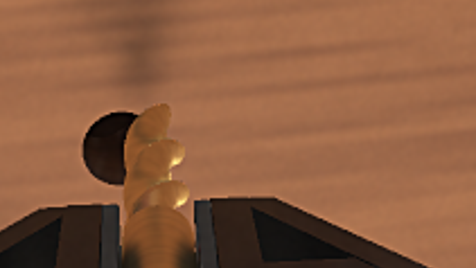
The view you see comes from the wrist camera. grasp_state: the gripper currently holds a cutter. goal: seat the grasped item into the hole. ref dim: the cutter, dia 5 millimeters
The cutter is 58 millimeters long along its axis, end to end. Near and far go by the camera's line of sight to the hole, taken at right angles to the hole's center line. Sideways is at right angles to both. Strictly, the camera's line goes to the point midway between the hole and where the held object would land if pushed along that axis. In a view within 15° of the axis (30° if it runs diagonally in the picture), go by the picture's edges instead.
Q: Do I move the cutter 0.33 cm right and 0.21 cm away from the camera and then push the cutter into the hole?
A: Not yet. That move goes the wrong way. Tilt the cutter's back end 6° right and 7° away from the camera, pivoting on its leading end. Shift the cutter 0.33 cm left and 0.21 cm away from the camera. Then push it straight in.
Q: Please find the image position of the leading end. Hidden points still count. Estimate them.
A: [153, 129]
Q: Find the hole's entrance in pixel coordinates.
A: [120, 148]
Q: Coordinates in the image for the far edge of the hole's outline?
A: [136, 181]
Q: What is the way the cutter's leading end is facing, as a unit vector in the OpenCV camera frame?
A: [0.00, -0.25, 0.97]
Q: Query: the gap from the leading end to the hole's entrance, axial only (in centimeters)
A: 0.53 cm
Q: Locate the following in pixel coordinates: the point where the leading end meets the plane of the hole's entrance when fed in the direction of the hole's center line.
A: [144, 112]
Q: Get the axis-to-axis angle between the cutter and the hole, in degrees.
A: 9°
